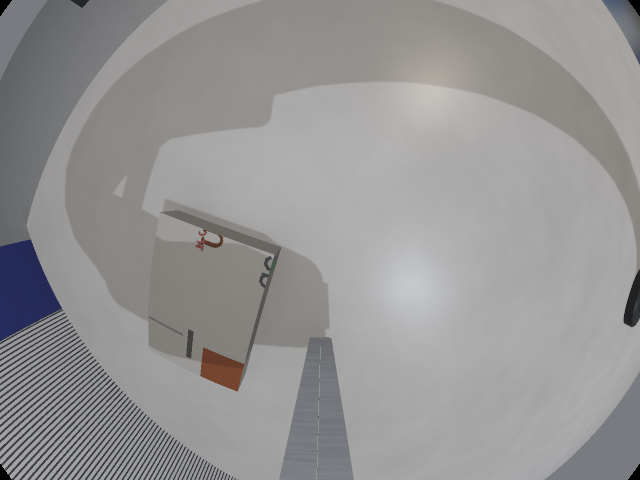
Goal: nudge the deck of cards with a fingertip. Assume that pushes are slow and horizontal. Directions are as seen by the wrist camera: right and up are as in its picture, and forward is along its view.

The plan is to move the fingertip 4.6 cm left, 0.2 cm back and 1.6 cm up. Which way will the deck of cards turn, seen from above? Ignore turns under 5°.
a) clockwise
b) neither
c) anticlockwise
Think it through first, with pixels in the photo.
The push goes from (320, 344) to (238, 315).
In the photo, it goes mostly left.
The center of mass is at (203, 306). Projected to the push's height, it's at (206, 303).
The push's line passes through the center of mass.
Pushing left, through the center of mass, slides it with almost no turn.
Answer: b

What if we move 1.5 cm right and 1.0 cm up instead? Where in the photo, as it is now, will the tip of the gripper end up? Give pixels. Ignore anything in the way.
(347, 327)

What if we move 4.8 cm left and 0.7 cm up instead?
(237, 329)
